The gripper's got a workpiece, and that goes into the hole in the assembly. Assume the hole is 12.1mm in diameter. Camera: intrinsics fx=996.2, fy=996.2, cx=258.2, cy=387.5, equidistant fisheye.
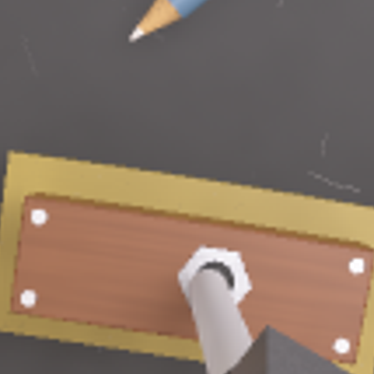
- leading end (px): (207, 288)
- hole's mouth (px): (214, 281)
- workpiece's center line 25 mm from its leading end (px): (214, 308)
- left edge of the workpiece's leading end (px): (188, 289)
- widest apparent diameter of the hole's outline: 41 px
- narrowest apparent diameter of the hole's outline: 40 px
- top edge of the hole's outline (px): (214, 261)
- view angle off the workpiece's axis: 12.8 degrees
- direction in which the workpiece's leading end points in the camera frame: [-0.12, -0.31, 0.94]

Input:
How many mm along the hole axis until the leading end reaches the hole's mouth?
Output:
Hard to tell from nearly end-on: roughly 0 to 25 mm. A side view would settle it.
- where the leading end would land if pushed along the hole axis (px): (207, 287)

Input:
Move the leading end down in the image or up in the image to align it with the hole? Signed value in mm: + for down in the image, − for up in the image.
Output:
-2

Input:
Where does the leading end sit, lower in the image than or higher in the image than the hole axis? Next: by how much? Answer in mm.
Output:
2 mm lower

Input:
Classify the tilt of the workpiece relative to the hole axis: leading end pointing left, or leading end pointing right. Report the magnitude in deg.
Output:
3.9 degrees left

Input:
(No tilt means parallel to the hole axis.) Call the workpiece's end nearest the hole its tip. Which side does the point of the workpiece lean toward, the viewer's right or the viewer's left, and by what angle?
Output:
The viewer's left, 3.9°

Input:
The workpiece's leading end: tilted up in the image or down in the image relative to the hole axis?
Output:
up
